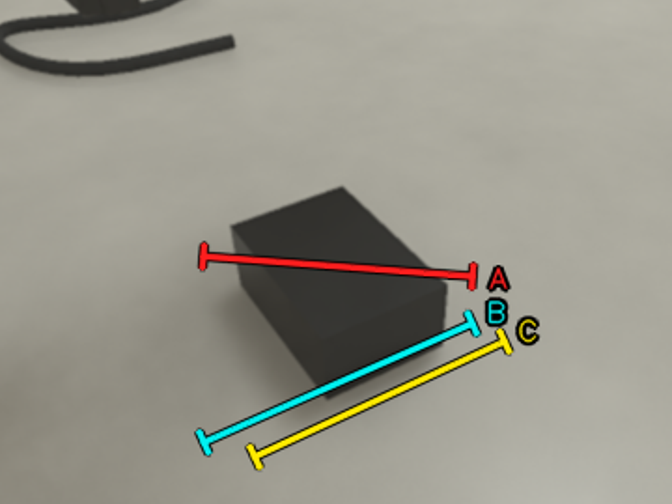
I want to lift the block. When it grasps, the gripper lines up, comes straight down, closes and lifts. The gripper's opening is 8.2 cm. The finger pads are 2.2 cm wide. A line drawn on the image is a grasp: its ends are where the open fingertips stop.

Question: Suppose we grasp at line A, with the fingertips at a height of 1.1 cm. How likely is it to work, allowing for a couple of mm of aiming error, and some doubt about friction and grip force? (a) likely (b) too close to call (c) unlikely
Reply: a
